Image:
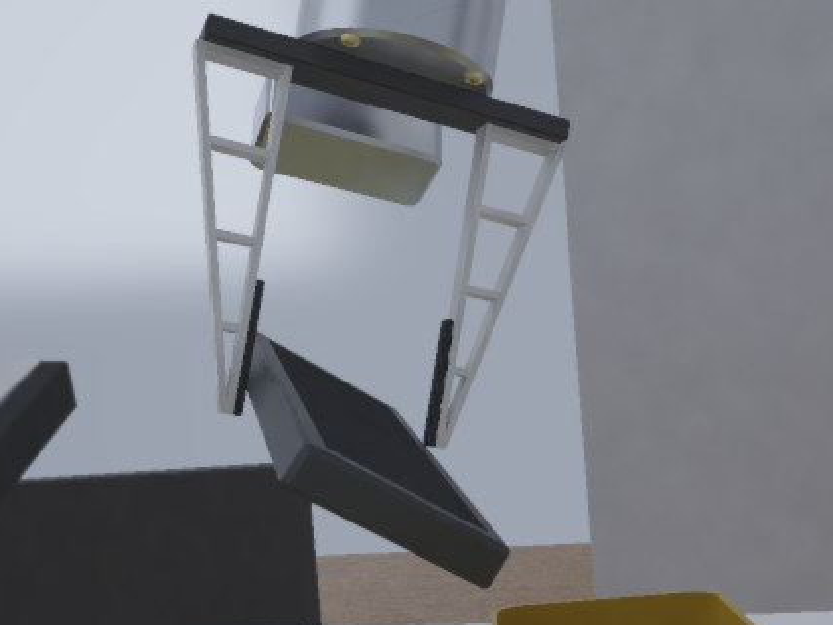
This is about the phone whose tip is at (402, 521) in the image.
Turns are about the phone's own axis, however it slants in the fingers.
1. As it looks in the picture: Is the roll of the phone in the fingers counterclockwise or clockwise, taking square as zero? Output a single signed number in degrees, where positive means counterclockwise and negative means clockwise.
-19
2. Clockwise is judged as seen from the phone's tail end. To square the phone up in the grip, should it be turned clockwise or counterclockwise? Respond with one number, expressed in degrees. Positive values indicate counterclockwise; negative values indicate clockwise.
-19
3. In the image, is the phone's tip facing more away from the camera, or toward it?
toward
